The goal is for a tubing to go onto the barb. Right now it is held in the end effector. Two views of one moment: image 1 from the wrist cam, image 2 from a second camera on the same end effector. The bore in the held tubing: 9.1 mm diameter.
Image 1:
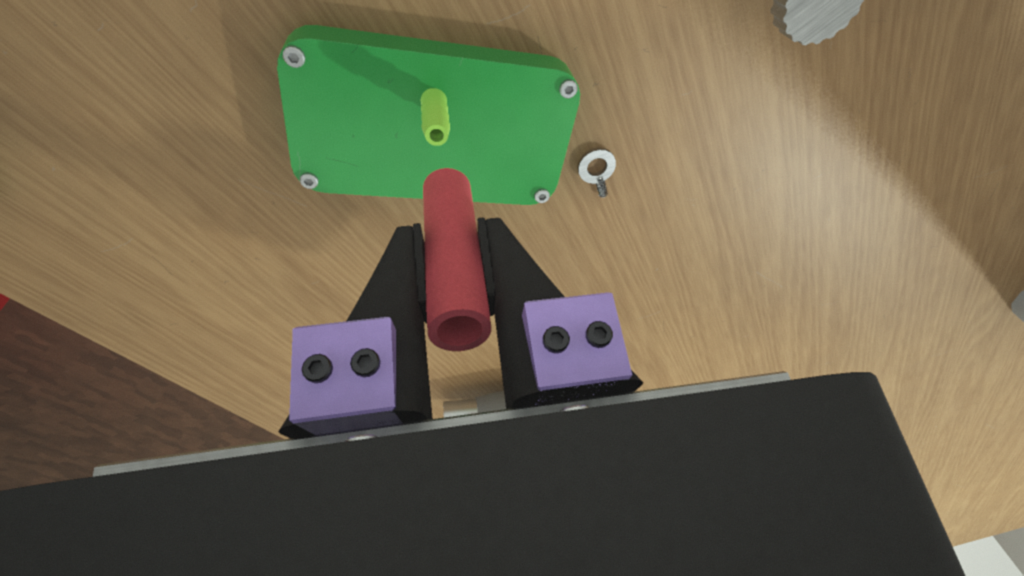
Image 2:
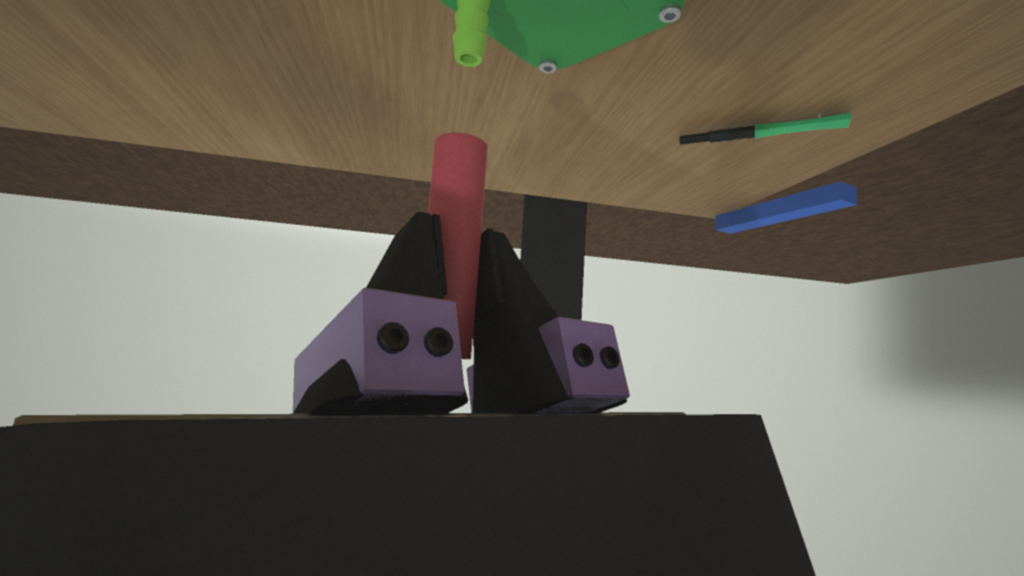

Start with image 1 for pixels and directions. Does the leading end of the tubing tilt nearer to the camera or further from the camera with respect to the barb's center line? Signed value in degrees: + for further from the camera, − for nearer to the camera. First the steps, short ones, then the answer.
Leading end at (446, 188)
50 mm back along its center line: (459, 327)
If it were straight, that would be at (459, 328)
The difference has a component of 0.6 px nearer to the camera
At about 3.27 px/mm, that's 0.6 / 3.27 = 0.2 mm
Its back end leans asin(0.2 / 50) = 0° that way
Answer: 0
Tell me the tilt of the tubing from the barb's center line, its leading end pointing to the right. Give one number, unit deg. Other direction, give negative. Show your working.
Leading end at (446, 188)
50 mm back along its center line: (459, 327)
If it were straight, that would be at (459, 328)
The difference has a component of 0.3 px to the left
At about 5.02 px/mm, that's 0.3 / 5.02 = 0.1 mm
Its back end leans asin(0.1 / 50) = 0° that way
Answer: 0
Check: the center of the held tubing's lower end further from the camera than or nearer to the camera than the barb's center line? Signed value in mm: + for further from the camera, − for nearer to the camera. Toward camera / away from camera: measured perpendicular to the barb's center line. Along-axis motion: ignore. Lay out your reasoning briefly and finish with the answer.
Image 1: leading end at (446, 188), barb at (436, 135)
Image 2: leading end at (461, 143), barb at (468, 59)
Let g be the gap along the axis, d the offset away from image 1's camera, and s the offset to the right in image 1
s ≈ 1.6 mm
In image 1 it looks 13.7 mm out along the axis: 0.47 g + 0.88 d - 0.01 s = 13.7
In image 2 it looks 18.7 mm out along the axis: 0.85 g - 0.45 d - 0.27 s = 18.7
Solving: g = 24.0 mm, d = 2.8 mm
Answer: 2.8
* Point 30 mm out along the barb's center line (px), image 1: (441, 192)
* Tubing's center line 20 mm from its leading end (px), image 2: (454, 224)
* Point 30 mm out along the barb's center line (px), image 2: (458, 172)
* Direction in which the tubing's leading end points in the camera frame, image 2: [0.07, -0.99, 0.14]
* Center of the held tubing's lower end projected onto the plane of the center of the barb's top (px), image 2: (469, 51)
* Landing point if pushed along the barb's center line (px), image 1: (442, 143)
